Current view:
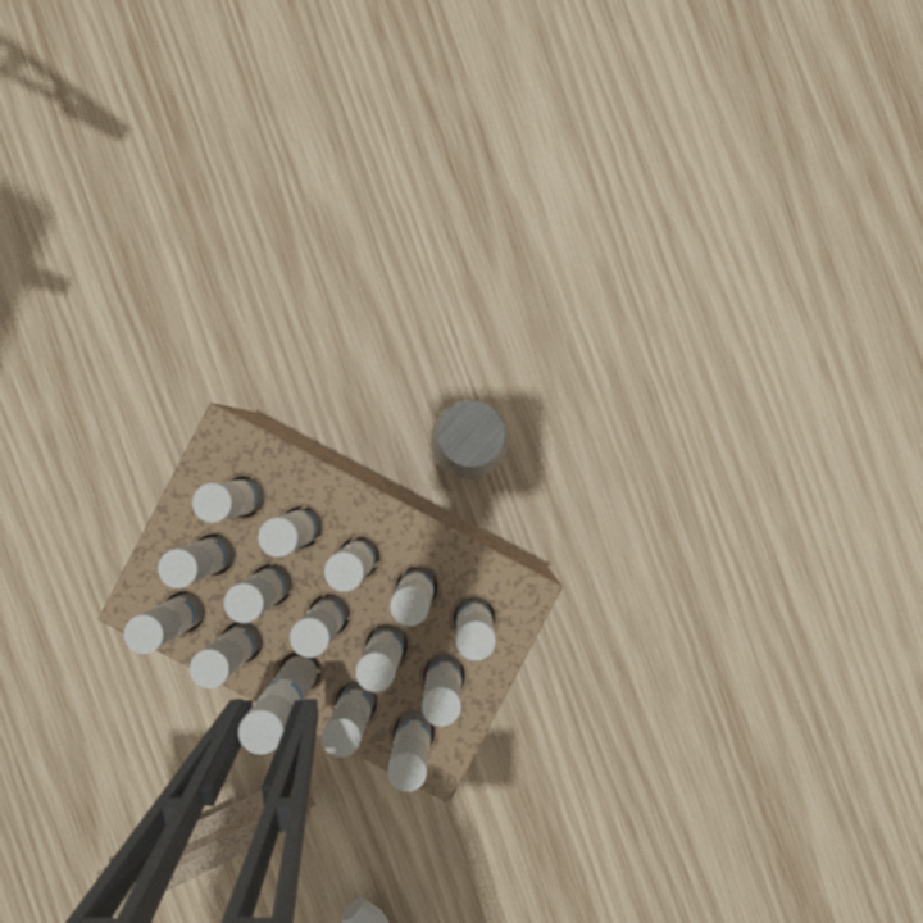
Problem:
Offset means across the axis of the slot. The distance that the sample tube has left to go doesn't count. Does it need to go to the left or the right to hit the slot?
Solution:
left
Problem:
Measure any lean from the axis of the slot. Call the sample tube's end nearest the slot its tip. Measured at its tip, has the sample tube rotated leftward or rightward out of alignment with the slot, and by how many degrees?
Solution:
Leftward, 2°
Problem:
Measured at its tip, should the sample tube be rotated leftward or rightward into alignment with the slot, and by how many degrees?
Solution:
Rightward, 2°
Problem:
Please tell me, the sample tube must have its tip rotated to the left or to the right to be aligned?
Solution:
To the right.
